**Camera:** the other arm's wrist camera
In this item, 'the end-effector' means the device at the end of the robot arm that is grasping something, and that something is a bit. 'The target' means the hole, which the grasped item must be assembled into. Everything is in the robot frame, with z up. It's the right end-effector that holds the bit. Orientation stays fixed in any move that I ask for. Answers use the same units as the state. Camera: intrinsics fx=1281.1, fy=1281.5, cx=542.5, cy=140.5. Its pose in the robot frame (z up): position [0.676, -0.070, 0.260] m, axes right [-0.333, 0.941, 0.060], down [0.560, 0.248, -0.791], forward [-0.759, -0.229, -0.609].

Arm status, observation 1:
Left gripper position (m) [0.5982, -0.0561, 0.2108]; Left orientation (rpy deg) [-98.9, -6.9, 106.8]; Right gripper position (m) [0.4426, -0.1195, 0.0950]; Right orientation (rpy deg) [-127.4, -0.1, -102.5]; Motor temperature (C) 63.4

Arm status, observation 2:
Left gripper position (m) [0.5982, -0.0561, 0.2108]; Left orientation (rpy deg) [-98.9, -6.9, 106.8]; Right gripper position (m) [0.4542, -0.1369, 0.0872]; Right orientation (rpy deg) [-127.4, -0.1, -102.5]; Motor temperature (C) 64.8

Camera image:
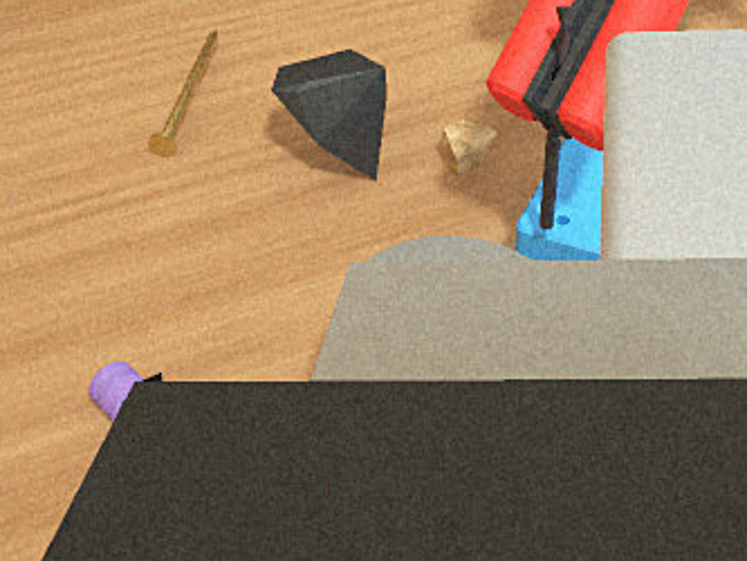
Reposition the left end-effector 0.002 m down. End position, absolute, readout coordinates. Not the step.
[0.5982, -0.0561, 0.2088]
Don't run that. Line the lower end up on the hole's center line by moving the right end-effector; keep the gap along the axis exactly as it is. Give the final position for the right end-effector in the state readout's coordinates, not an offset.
[0.4447, -0.1357, 0.0872]
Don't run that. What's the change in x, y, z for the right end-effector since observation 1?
[0.0116, -0.0174, -0.0078]
